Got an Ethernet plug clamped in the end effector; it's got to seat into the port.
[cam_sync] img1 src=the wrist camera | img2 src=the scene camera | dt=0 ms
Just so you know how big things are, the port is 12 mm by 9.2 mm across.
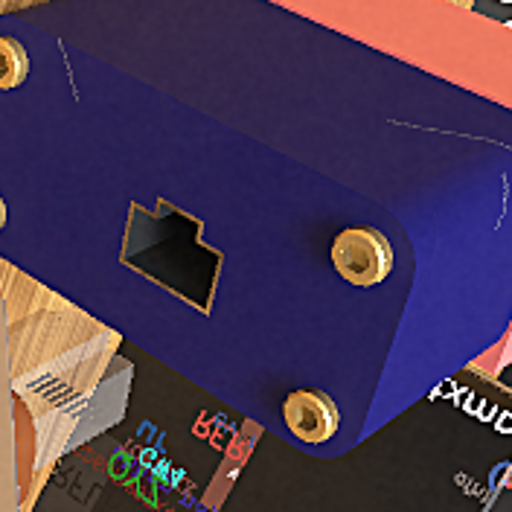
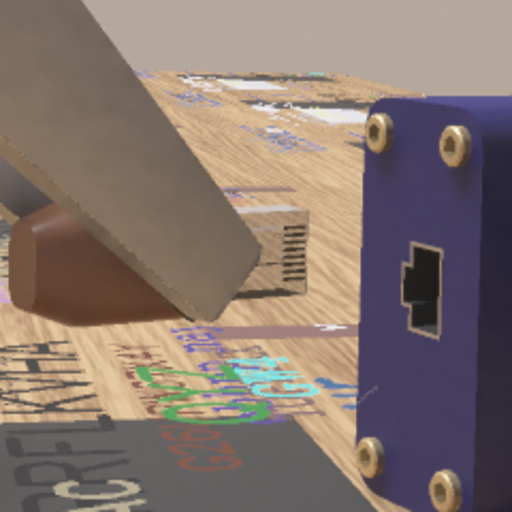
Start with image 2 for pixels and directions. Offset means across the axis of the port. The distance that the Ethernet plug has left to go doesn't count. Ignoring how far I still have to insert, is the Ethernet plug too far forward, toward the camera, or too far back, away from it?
It's too far forward.
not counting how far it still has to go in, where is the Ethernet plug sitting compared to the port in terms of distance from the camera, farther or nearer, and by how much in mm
nearer, 2 mm
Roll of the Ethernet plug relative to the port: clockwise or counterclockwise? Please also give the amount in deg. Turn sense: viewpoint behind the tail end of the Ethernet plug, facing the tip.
1 deg counterclockwise
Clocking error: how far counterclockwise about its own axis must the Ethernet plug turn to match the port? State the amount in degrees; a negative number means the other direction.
-1
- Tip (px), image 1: [85, 362]
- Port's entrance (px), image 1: [170, 257]
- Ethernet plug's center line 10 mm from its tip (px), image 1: [13, 400]
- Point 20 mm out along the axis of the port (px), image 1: [46, 319]
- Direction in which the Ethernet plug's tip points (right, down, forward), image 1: [0.70, -0.33, 0.64]
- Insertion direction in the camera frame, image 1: [0.70, -0.33, 0.64]
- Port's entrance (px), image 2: [425, 290]
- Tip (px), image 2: [296, 249]
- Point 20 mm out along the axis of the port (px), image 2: [306, 299]
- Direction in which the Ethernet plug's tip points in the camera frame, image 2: [0.86, 0.03, 0.51]
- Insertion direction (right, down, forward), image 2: [0.86, 0.03, 0.51]
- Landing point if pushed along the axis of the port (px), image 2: [427, 241]
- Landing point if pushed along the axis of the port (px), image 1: [220, 289]
